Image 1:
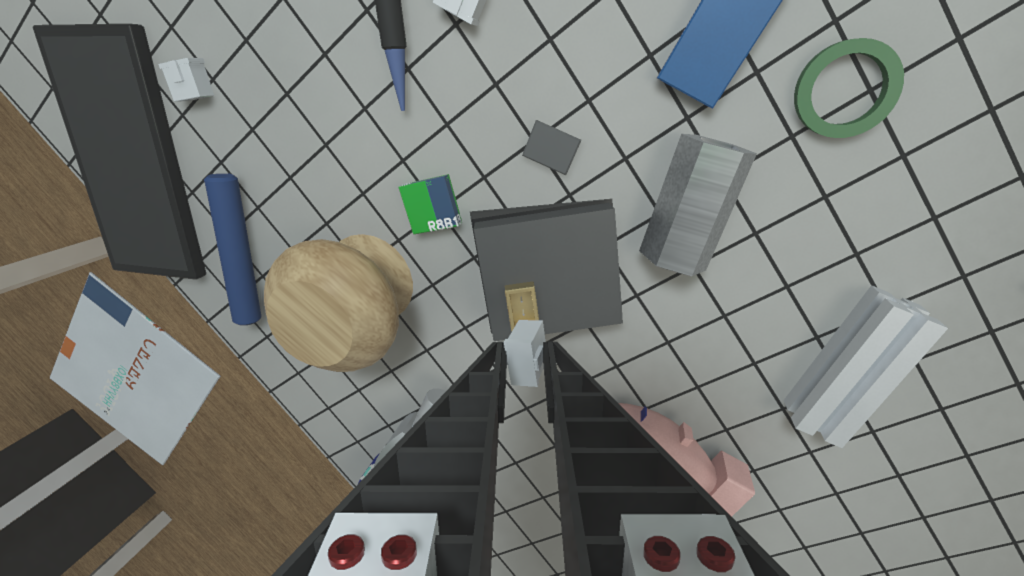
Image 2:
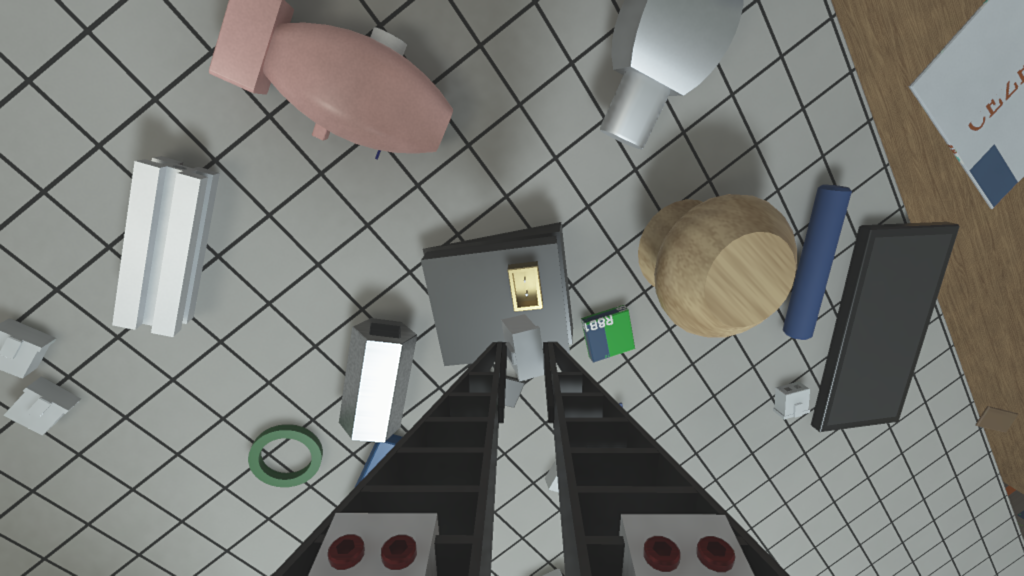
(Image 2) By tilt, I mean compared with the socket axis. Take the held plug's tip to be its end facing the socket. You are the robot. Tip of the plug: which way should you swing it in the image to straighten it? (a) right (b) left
a

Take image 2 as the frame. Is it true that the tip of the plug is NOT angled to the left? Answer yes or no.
no

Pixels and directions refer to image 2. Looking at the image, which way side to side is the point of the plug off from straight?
Left

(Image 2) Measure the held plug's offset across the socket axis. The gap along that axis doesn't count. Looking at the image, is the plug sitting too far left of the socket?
Yes

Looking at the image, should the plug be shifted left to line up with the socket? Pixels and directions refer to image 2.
No

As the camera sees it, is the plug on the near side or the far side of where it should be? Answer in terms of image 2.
the far side

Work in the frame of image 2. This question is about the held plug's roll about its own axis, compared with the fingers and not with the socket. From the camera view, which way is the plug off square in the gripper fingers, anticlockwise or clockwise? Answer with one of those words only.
anticlockwise

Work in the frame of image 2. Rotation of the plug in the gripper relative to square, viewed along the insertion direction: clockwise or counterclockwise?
Counterclockwise

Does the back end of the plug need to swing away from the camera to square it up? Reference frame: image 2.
Yes
